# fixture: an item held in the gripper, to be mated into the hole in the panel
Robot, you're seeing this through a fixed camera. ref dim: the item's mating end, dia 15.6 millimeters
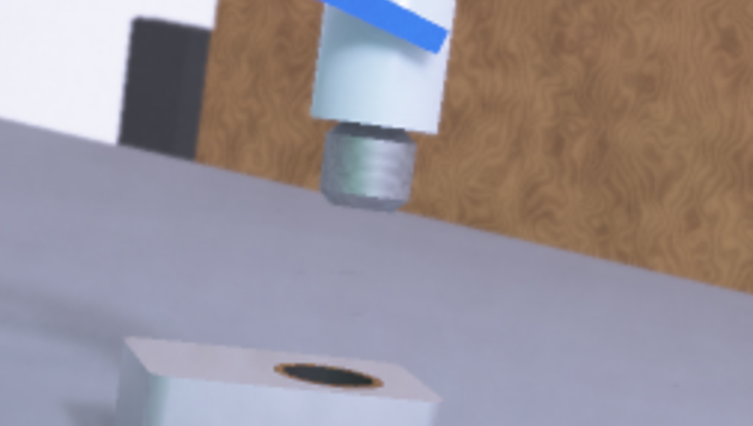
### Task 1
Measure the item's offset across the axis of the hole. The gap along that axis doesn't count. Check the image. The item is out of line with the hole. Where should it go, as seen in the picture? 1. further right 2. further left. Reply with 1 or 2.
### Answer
2
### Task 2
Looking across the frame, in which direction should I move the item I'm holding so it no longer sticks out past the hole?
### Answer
To the left.
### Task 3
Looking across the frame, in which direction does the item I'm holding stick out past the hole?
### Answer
To the right.
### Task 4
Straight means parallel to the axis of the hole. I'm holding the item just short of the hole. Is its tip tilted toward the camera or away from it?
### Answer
Toward the camera.
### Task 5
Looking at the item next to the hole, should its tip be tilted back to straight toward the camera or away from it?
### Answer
Its tip should be tilted back away from the camera.
